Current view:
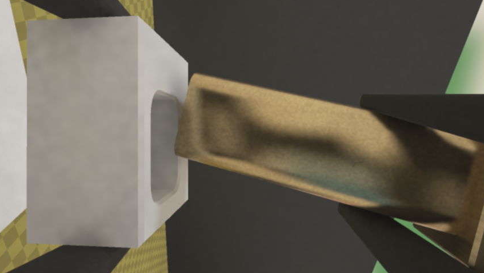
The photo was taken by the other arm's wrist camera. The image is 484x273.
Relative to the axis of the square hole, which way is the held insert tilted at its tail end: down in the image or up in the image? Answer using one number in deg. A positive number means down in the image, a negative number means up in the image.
+14
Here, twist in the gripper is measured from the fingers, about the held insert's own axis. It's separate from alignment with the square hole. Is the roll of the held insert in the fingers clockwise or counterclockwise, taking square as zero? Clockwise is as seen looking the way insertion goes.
Clockwise
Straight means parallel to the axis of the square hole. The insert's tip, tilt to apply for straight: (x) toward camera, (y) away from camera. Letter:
x
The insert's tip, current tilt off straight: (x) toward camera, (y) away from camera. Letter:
y
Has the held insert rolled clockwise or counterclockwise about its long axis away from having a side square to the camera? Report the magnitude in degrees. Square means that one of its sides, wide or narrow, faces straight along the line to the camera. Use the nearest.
0 degrees
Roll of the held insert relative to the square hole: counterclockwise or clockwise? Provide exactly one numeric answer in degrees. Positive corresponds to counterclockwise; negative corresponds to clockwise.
-1
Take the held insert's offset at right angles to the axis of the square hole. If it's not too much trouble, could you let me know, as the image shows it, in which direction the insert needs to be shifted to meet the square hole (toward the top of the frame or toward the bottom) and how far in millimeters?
Toward the bottom of the frame, 10.8 mm
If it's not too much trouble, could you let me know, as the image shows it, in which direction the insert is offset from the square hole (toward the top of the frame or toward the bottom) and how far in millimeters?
Toward the top of the frame, 10.8 mm
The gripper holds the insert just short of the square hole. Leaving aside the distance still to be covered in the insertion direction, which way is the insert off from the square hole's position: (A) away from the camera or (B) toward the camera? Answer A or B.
A
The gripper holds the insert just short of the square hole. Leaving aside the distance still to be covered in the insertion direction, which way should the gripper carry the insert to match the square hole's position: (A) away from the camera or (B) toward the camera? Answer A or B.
B
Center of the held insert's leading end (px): [195, 116]
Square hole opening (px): [168, 146]
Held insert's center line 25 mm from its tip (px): [258, 131]
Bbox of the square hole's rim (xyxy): [151, 90, 180, 207]
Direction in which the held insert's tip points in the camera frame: [-0.94, -0.24, 0.23]
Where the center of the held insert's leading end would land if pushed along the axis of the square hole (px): [180, 116]
